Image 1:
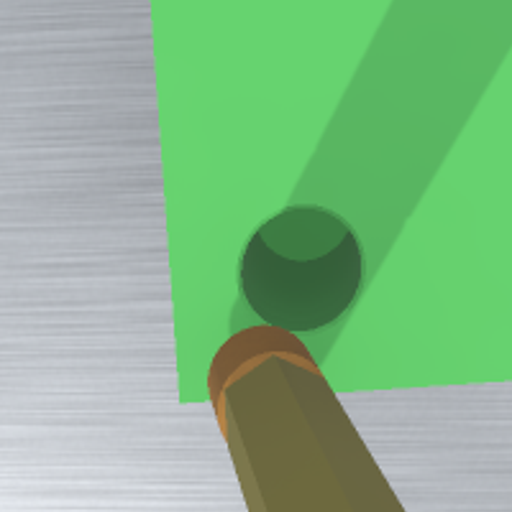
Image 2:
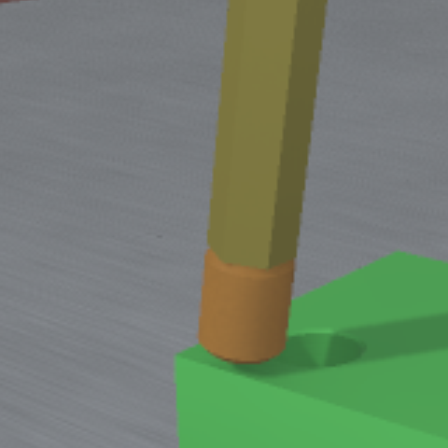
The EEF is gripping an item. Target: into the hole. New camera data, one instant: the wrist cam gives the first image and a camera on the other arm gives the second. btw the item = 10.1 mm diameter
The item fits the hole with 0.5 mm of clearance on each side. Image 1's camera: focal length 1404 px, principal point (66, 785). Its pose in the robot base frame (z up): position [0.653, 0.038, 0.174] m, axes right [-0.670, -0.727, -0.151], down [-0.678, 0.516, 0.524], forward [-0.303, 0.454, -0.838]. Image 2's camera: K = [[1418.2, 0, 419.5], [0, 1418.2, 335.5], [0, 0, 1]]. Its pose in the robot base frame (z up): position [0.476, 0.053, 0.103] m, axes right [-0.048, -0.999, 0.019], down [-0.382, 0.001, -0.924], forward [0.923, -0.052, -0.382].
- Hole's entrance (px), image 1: (300, 272)
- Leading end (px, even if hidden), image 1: (259, 376)
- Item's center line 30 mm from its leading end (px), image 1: (304, 476)
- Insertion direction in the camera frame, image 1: [0.15, -0.52, 0.84]
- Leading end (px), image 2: (241, 347)
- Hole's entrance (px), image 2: (316, 347)
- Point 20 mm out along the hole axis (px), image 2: (314, 185)
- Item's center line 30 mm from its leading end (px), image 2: (267, 96)
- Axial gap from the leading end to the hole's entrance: 2.0 mm
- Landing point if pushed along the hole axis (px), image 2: (241, 363)
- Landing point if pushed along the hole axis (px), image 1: (260, 371)
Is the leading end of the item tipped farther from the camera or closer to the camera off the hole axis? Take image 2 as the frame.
Farther
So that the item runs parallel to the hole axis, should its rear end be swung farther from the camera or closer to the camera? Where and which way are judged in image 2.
Farther
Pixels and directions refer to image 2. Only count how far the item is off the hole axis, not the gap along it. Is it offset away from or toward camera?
Toward
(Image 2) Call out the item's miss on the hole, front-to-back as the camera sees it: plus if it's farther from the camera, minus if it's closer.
-4.3 mm
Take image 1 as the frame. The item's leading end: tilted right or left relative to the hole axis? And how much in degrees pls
Left, 8°
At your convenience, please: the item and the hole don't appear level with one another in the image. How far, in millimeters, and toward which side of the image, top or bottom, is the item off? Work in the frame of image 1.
Toward the bottom, 9.3 mm
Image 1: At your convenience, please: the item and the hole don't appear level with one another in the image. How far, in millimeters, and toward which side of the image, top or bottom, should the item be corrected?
Toward the top, 9.3 mm
